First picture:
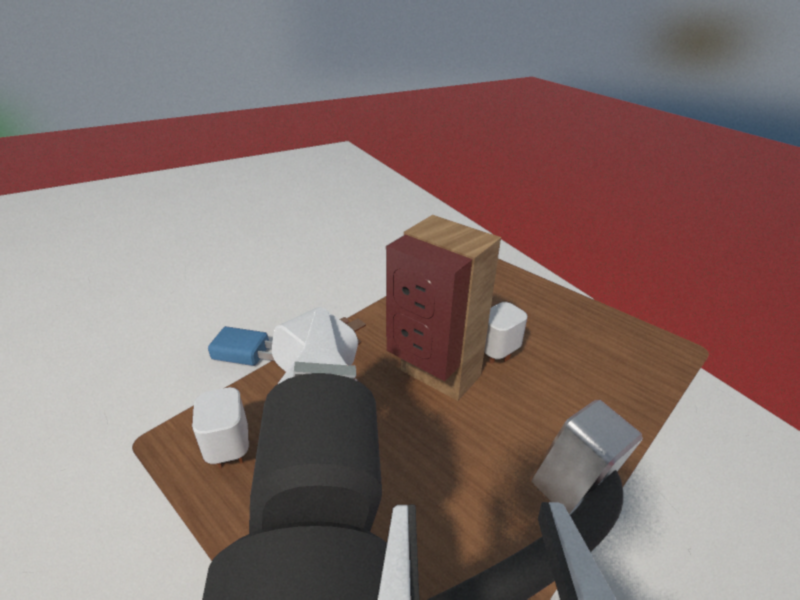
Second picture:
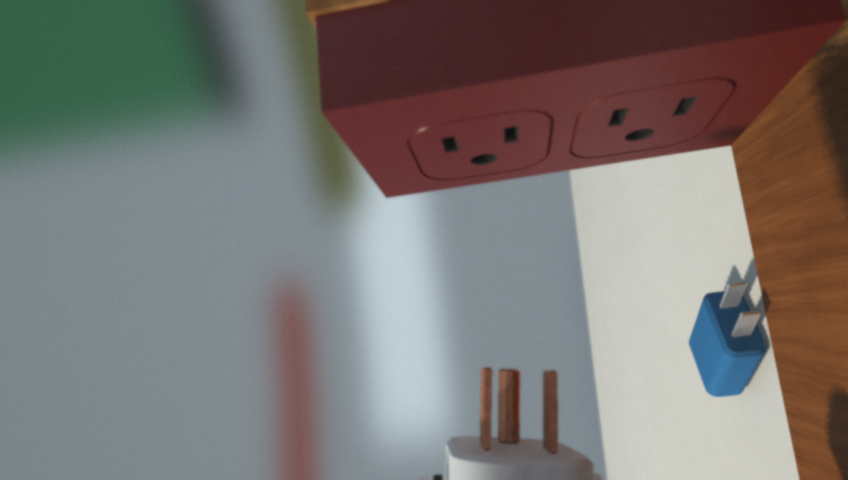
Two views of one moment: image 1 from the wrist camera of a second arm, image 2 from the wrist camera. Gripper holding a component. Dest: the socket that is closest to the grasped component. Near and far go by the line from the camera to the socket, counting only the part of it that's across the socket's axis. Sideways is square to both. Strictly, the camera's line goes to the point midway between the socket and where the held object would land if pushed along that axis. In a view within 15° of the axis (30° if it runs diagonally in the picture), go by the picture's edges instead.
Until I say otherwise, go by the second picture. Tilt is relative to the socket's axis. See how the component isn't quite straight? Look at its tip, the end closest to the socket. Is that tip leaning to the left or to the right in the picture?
Right

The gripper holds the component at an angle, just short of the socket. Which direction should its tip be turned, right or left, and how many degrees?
Left, 8.5 degrees

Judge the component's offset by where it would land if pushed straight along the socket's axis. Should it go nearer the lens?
Yes

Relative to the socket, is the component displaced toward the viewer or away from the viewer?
Away from the viewer
